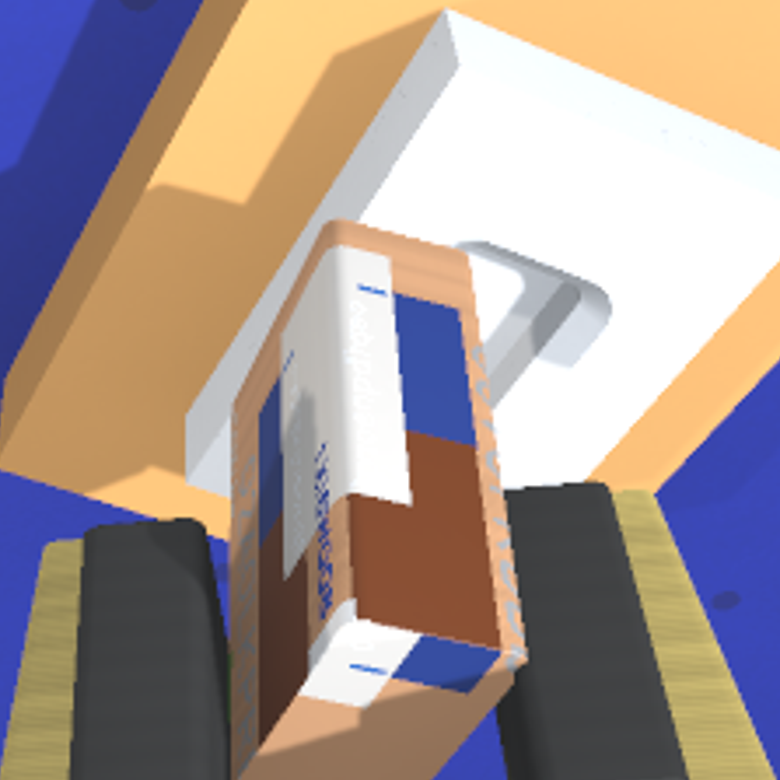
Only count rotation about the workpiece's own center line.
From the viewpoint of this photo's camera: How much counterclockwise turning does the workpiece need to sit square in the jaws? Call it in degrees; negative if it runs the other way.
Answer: 25
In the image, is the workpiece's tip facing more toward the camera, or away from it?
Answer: away
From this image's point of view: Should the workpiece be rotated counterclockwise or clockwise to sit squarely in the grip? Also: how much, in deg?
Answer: counterclockwise, 25 degrees
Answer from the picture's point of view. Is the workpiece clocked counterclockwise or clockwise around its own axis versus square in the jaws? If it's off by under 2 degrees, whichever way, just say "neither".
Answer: clockwise
